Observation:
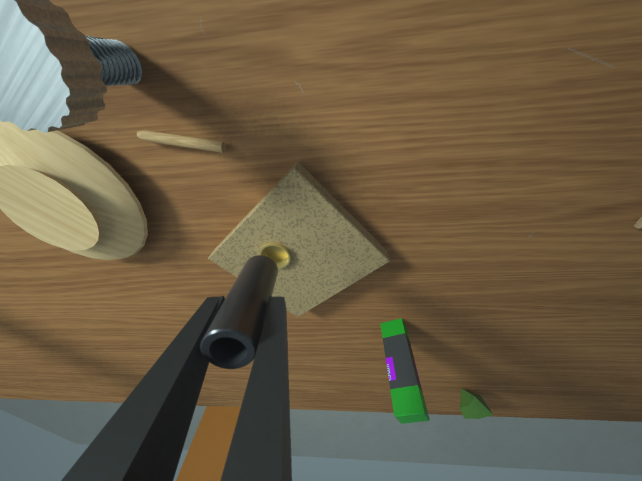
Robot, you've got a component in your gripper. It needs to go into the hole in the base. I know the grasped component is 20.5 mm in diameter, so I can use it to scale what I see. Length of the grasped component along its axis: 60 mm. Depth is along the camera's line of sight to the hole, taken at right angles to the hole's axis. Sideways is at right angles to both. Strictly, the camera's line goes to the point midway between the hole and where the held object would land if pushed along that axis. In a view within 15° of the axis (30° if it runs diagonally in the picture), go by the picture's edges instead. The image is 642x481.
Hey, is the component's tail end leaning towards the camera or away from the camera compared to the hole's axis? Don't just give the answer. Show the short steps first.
If it were straight, the component would be seen about 46° from end-on
It's seen about 32° from end-on
Its tail end leans 46 - 32 = 14° towards the camera, so its tip points away from the camera
Final answer: towards

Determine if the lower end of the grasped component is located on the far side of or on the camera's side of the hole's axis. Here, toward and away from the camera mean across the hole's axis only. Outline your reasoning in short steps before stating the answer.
Tip at x=261, y=270, hole at x=274, y=257
Gap along the axis ≈ 36.3 mm
Pushed straight in, it lands at x=274, y=237
Its miss has a component of 18.9 px towards the camera
Scale that way ≈ 1.02 px/mm
Offset = 18.9 / 1.02 = 18.5 mm
Final answer: camera's side
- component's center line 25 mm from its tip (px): x=251, y=294
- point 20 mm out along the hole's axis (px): x=268, y=274
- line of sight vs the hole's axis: 42 degrees
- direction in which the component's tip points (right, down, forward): [-0.05, -0.40, 0.91]
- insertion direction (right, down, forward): [0.06, -0.59, 0.81]
